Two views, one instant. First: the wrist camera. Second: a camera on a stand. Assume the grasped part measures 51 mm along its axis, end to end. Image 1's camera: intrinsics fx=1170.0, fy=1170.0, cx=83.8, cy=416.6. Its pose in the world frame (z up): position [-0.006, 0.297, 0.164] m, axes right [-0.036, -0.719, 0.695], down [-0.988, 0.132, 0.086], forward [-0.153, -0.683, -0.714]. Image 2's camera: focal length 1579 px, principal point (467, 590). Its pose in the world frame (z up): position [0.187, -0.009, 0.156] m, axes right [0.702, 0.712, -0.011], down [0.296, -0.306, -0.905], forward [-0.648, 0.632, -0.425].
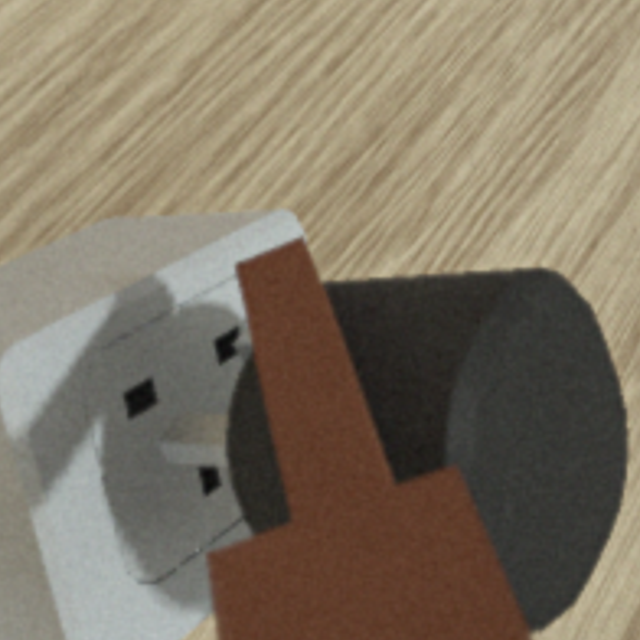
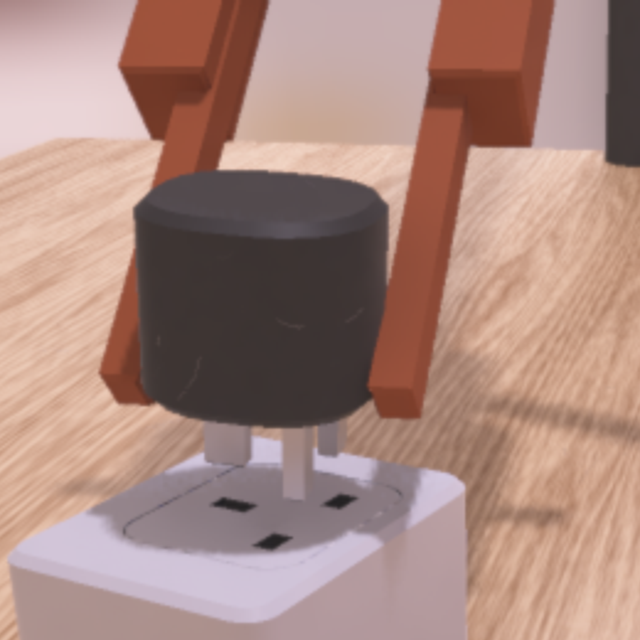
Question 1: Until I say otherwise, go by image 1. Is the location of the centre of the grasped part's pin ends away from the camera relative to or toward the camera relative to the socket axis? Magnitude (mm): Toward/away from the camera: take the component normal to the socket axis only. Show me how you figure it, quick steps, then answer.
Image 1: tip at (236, 434), socket at (198, 426)
Image 2: tip at (266, 466), socket at (265, 511)
Let g be the gap along the axis, d the offset away from image 1's camera, and s the offset downward in image 1
s ≈ 0.7 mm
In image 1 it looks 5.9 mm out along the axis: 0.77 g + 0.64 d = 5.9
In image 2 it looks 8.4 mm out along the axis: 0.93 g - 0.15 d + 0.34 s = 8.4
Solving: g = 8.6 mm, d = -1.1 mm
So: Toward, 1.1 mm
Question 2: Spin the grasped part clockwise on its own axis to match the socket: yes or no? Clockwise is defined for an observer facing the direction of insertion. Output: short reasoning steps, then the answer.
Across its tip, its midline runs from (204, 377) to (266, 488)
Matched to the socket, that would run from (218, 365) to (253, 501)
So it's rolled about 18° counterclockwise
So: Yes
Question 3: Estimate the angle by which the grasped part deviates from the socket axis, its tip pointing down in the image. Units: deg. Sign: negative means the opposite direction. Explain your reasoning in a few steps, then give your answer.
Tip at (236, 434)
50 mm back along its center line: (552, 451)
If it were straight, that would be at (556, 474)
The difference has a component of 21.9 px up in the image
At about 8.16 px/mm, that's 21.9 / 8.16 = 2.7 mm
Its rear end leans asin(2.7 / 50) = 3° that way, so its tip points down in the image
So: +3
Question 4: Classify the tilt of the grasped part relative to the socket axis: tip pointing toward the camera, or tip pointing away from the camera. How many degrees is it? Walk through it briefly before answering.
If it were straight, the grasped part would be seen about 52° from end-on
It's seen about 50° from end-on
Its rear end leans 52 - 50 = 2° toward the camera, so its tip points away from the camera
So: Away, 2 degrees
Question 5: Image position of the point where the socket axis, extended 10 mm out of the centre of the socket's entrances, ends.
(248, 432)
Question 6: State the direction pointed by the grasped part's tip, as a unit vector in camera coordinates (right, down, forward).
[-0.68, -0.03, 0.74]
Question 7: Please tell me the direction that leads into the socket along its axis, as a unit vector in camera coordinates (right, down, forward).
[-0.69, -0.09, 0.71]
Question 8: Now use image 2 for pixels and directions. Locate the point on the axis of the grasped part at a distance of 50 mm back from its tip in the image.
(263, 198)
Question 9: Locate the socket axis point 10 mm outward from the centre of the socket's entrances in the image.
(262, 462)
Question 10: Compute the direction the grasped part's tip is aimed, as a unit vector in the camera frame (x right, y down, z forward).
[-0.04, 0.89, 0.45]
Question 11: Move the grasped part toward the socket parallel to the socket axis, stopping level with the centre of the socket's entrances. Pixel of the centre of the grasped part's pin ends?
(269, 509)
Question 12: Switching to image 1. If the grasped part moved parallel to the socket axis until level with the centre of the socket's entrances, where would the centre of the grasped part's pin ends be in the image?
(193, 429)
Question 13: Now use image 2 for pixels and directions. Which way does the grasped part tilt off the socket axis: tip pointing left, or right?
Left
